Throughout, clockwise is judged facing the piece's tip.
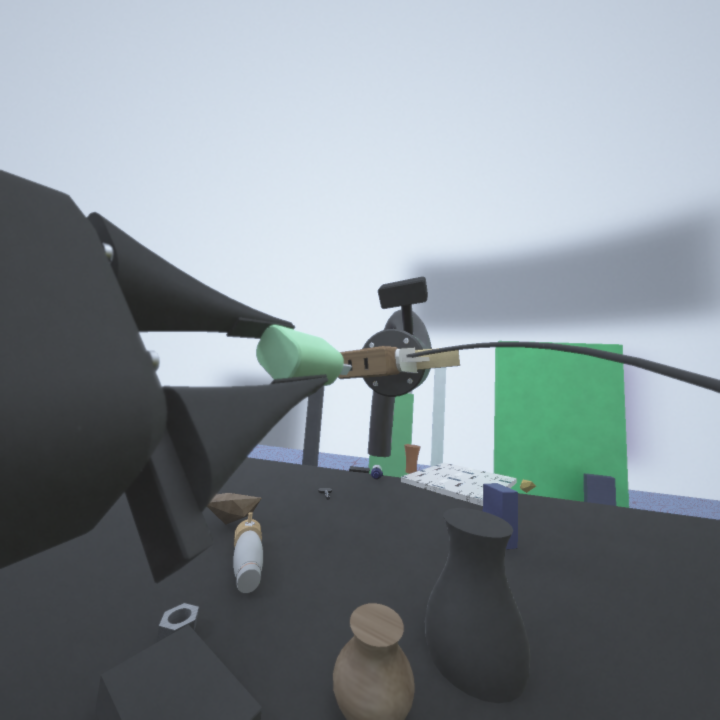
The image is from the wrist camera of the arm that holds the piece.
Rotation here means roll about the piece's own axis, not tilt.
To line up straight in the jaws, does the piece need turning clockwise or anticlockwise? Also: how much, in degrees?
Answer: Anticlockwise, 18 degrees
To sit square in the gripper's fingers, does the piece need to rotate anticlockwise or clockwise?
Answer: Anticlockwise
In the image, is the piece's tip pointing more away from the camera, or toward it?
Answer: Away
